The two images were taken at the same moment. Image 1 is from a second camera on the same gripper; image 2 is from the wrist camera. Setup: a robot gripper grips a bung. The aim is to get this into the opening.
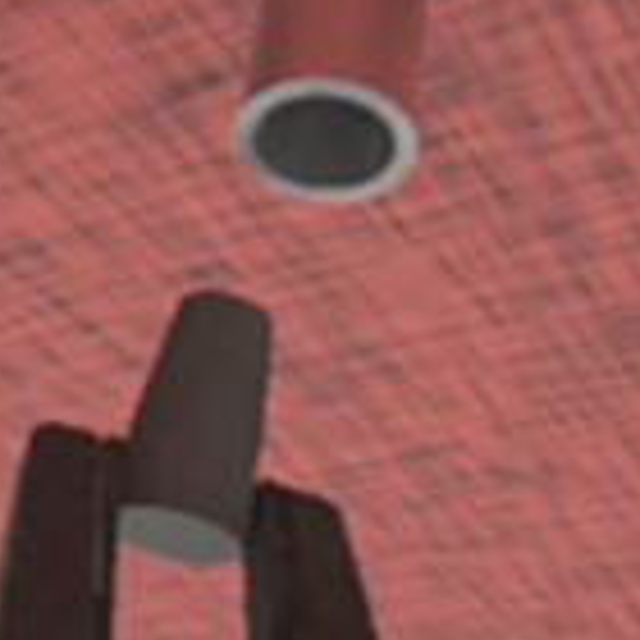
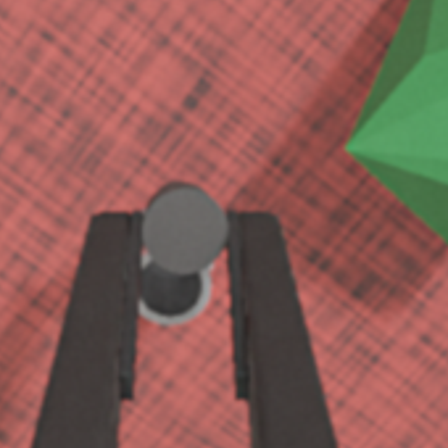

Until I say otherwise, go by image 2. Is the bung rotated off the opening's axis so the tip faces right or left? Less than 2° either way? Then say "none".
left

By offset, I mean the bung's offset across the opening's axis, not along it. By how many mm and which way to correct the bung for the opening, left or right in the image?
0.8 mm left

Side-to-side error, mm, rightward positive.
0.8 mm

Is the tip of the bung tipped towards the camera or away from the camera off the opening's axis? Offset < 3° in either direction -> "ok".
away

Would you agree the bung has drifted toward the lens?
Yes
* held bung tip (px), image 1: (225, 316)
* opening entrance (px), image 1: (324, 144)
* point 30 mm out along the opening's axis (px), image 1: (286, 443)
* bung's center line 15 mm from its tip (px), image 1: (191, 456)
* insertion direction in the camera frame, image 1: [0.14, -0.88, 0.46]
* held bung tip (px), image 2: (177, 207)
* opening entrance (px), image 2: (169, 286)
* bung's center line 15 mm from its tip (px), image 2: (182, 222)
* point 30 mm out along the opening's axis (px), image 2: (166, 350)
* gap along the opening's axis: 8.3 mm
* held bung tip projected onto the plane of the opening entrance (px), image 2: (178, 196)
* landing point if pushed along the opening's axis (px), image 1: (236, 246)

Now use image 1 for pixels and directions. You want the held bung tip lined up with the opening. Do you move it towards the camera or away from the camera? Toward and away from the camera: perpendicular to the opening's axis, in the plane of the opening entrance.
towards
